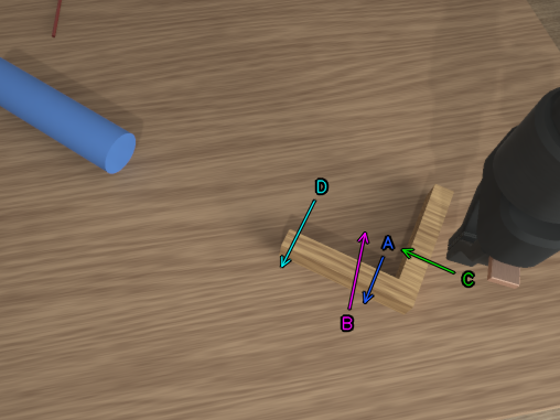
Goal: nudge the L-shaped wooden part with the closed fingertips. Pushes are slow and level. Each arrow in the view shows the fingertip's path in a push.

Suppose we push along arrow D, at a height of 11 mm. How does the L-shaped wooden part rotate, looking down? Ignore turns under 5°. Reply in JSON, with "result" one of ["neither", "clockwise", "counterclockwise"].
{"result": "counterclockwise"}

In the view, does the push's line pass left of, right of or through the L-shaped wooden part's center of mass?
Left of it

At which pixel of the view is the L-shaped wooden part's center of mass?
(382, 255)

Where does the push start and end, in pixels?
From (314, 200) to (281, 266)
